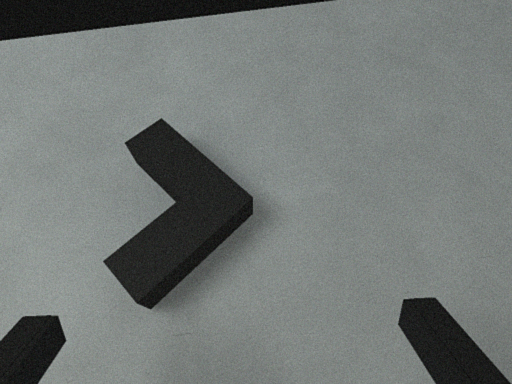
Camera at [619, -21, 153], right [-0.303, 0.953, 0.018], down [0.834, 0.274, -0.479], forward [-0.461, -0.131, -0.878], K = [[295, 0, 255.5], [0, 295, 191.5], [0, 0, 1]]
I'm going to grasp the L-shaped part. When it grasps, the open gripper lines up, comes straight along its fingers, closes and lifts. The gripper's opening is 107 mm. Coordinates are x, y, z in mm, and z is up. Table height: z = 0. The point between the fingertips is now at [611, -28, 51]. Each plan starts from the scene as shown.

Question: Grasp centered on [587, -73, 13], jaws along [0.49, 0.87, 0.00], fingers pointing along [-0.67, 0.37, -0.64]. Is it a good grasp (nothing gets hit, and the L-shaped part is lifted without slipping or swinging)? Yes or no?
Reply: Yes

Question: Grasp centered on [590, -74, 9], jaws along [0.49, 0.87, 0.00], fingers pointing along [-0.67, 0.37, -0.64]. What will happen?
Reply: It's held firmly, and lifts cleanly.

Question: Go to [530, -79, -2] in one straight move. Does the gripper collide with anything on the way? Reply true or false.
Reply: true

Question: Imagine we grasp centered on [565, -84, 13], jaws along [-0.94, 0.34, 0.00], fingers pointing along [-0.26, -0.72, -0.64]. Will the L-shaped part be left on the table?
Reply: No

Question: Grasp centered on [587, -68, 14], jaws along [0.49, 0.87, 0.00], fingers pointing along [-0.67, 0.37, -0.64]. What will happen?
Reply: It's held firmly, and lifts cleanly.

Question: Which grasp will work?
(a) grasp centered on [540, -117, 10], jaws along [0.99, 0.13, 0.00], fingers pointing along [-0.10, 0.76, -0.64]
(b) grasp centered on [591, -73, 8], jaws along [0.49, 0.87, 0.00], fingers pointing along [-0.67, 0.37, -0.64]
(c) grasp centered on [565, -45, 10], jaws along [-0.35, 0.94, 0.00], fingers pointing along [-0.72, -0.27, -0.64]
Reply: (b)
